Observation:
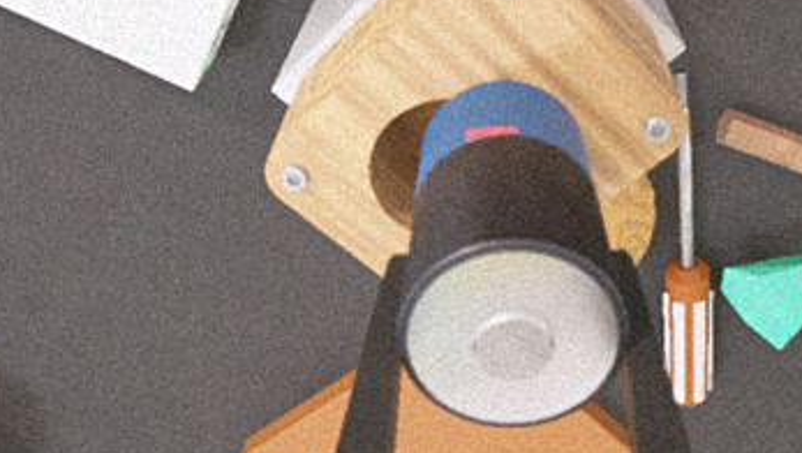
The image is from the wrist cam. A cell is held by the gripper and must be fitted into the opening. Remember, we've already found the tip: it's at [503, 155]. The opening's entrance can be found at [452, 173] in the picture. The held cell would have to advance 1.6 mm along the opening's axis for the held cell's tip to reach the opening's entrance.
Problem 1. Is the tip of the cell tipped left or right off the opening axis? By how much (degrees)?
1 degree left

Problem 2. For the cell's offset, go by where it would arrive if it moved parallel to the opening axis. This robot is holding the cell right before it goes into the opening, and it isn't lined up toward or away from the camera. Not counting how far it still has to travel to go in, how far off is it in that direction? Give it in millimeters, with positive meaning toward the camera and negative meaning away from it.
+4.8 mm

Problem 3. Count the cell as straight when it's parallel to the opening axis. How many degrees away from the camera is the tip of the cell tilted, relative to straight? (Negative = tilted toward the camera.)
7°

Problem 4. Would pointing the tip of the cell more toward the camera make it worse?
No

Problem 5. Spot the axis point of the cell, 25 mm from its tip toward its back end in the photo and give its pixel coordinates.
[507, 232]

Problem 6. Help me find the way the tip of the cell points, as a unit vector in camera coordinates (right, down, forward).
[0.01, -0.48, 0.88]

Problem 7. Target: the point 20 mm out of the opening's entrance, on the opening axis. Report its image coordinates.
[447, 247]

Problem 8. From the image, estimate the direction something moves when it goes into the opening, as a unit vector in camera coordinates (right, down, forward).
[0.03, -0.58, 0.81]

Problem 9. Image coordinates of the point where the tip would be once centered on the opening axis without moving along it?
[452, 179]

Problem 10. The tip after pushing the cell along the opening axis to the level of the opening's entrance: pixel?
[503, 150]

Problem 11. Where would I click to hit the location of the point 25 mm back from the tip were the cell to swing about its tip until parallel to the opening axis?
[504, 251]
